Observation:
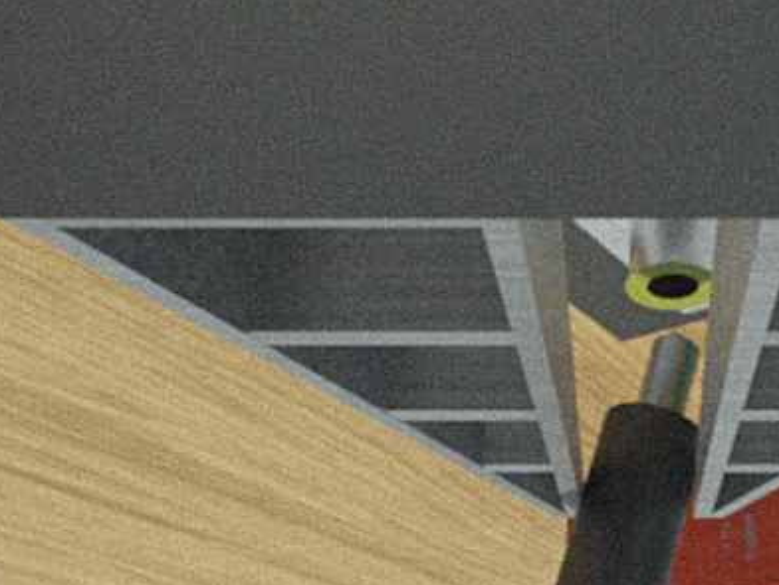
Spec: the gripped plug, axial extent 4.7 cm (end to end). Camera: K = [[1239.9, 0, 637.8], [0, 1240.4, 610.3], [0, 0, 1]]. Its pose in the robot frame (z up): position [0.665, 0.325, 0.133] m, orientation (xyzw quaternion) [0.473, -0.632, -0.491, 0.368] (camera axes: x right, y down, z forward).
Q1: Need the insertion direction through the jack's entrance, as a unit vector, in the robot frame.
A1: [0.00, 0.00, -1.00]
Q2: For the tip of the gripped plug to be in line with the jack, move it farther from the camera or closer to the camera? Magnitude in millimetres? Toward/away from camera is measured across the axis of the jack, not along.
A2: Farther, 0.7 mm
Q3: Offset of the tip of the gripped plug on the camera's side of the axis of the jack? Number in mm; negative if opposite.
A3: 0.7
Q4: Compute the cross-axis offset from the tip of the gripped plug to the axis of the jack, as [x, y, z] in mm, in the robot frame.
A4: [-0.5, 0.8, 0.0]
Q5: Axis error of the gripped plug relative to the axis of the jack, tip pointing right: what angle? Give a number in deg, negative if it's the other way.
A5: 14
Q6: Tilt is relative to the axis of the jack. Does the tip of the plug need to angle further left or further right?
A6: Further left
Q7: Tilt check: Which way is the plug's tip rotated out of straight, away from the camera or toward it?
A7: The tip is rotated 5° away from the camera.
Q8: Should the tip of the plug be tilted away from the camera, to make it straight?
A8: No
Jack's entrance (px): (672, 286)
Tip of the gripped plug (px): (678, 342)
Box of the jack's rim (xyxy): [646, 273, 699, 299]
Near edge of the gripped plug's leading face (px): (679, 333)
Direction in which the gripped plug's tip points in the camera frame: [0.25, -0.92, 0.31]
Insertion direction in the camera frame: [0.00, -0.97, 0.25]
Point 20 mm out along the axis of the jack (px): (674, 453)
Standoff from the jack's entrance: 7.2 mm
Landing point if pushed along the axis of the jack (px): (678, 283)
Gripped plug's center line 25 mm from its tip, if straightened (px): (680, 559)
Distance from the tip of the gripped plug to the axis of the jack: 0.9 mm
